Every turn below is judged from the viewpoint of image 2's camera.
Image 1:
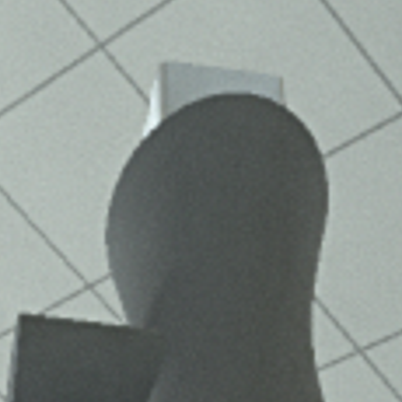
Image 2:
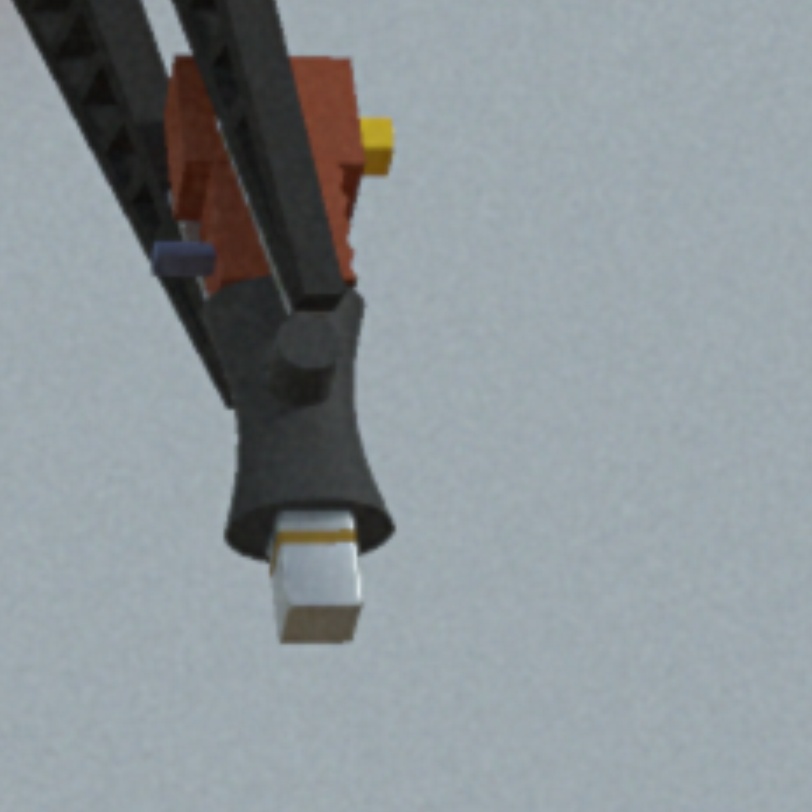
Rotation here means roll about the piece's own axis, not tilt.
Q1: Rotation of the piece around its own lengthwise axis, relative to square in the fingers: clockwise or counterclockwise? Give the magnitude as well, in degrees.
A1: counterclockwise, 15 deg

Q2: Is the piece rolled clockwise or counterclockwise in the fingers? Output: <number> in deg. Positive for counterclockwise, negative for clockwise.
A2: 15
